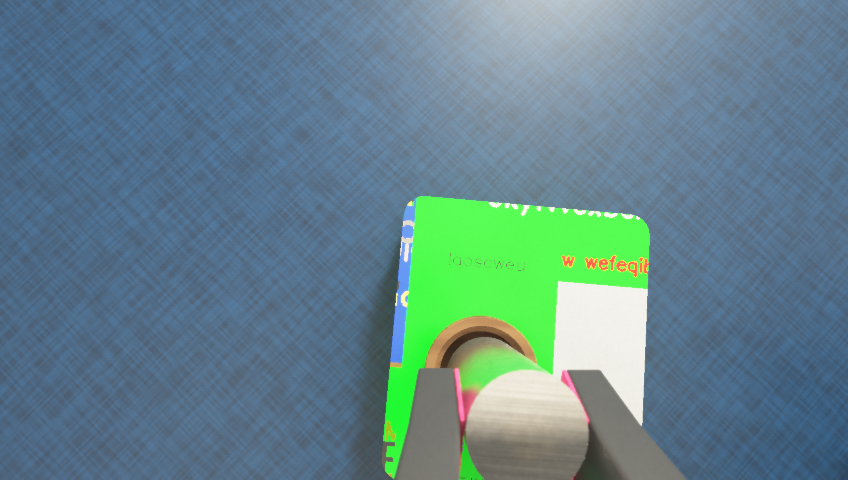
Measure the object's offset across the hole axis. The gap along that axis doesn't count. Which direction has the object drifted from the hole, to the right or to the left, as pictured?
It has drifted to the right.

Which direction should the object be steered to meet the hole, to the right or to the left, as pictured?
It should be steered to the left.

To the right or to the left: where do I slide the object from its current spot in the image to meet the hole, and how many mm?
To the left, 1 mm
